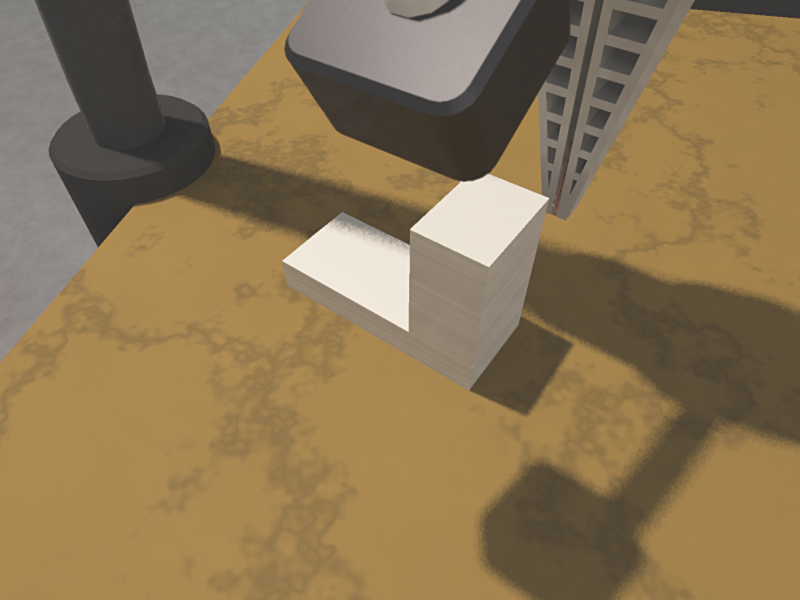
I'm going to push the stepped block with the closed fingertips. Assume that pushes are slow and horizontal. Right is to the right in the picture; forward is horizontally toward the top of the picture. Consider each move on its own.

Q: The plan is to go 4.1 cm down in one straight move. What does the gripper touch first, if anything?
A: Nothing

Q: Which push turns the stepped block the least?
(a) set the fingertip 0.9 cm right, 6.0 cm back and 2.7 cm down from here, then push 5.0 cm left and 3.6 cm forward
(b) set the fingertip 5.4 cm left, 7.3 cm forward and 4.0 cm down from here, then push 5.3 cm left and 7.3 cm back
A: (a)

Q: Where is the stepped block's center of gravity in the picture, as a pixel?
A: [433, 281]

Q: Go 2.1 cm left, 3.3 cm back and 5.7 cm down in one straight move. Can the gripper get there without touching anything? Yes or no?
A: No

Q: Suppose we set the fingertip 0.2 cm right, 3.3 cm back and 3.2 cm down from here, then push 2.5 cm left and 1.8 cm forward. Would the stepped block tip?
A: No

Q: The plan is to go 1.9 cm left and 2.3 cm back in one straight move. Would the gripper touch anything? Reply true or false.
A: true

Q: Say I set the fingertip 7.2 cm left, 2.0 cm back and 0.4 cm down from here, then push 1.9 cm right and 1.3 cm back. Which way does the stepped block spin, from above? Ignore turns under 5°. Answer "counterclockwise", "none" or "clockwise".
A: counterclockwise

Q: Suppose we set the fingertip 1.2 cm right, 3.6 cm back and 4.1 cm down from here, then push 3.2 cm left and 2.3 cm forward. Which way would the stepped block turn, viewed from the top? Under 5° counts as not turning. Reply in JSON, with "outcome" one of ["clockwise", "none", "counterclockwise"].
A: {"outcome": "counterclockwise"}

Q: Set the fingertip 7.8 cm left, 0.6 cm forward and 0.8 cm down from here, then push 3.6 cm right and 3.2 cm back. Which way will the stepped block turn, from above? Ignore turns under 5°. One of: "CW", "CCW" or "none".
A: none

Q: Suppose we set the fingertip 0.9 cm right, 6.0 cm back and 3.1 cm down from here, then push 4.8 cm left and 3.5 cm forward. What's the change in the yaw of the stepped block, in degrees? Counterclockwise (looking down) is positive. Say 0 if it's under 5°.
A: 0

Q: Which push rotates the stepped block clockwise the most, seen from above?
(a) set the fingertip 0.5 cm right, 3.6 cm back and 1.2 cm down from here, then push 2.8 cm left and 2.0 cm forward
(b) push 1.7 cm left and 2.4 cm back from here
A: (b)

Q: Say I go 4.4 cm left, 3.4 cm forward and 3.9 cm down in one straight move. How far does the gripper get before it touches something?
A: All the way
